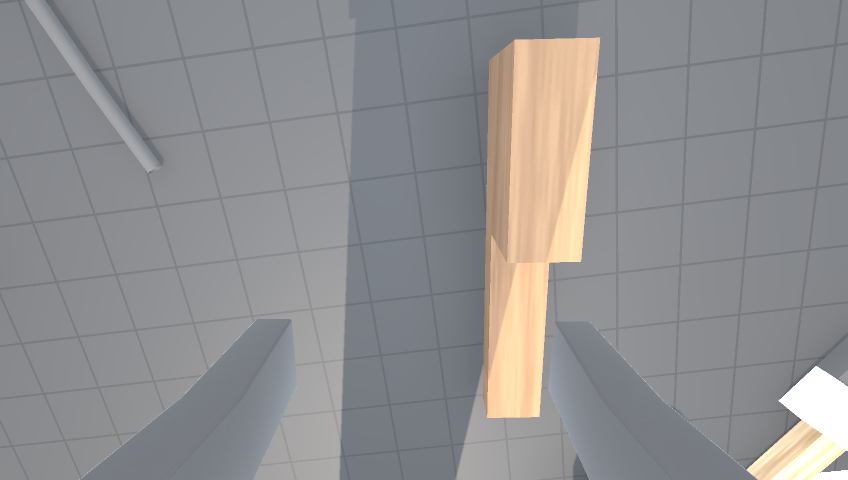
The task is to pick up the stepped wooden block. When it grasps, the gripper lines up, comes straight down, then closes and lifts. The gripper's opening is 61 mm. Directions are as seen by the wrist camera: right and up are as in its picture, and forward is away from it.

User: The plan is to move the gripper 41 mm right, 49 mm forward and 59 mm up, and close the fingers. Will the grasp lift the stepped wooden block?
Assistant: Yes

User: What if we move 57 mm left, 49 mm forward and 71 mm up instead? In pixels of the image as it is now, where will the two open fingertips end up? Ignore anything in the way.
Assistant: (174, 115) and (348, 116)

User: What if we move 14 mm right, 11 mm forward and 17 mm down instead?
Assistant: (361, 409) and (593, 411)
